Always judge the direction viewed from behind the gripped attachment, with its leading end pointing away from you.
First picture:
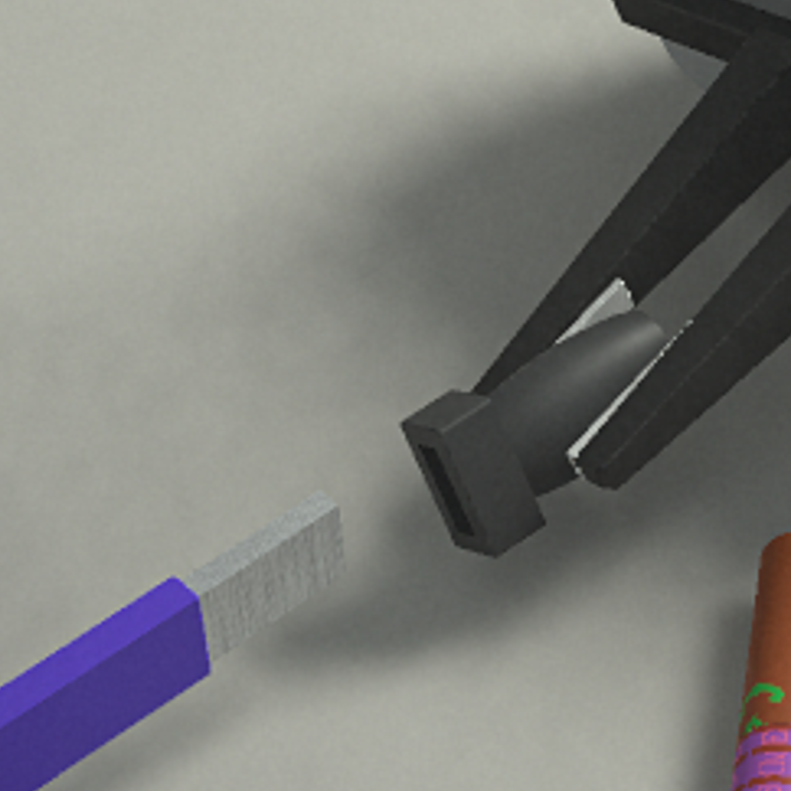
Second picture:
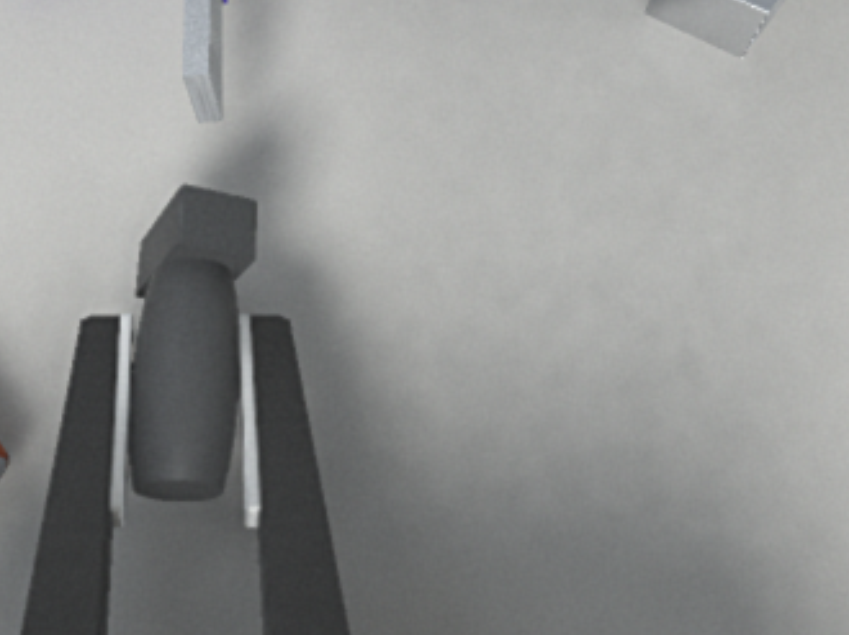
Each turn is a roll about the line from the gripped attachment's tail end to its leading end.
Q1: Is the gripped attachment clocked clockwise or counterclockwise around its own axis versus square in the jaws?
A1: clockwise
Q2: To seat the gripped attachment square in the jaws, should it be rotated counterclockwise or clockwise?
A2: counterclockwise
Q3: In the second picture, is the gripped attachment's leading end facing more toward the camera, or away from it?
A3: away
